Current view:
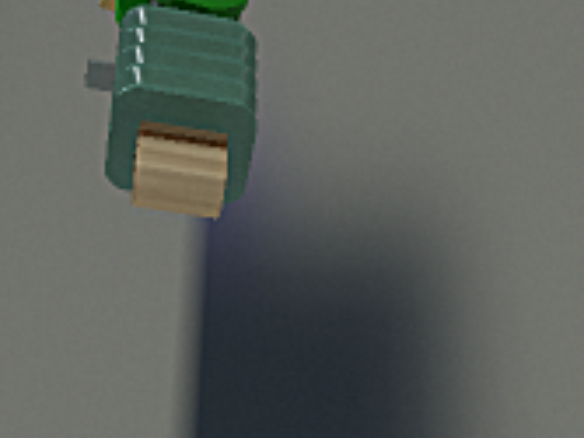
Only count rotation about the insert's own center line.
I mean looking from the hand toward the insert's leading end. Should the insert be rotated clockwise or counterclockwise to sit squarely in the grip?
counterclockwise
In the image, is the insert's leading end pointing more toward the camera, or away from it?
toward
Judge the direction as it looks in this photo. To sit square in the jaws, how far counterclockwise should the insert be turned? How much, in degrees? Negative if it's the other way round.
-7
